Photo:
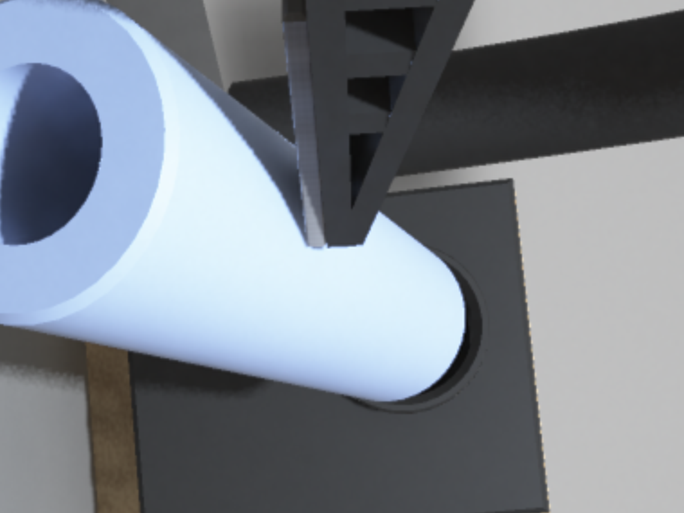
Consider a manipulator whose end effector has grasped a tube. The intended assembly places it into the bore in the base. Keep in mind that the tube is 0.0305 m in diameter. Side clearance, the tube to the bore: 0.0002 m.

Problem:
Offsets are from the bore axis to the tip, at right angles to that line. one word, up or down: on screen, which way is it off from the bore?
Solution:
down
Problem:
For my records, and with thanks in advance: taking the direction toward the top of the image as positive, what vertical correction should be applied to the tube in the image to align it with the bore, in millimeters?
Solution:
+4.2 mm
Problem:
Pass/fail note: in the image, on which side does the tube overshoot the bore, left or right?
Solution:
Left
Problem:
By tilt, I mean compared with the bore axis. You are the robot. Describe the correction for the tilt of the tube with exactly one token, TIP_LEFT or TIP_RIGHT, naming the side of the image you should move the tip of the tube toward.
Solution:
TIP_LEFT
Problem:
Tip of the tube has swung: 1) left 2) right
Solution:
2
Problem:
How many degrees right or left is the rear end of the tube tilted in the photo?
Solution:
15° left.
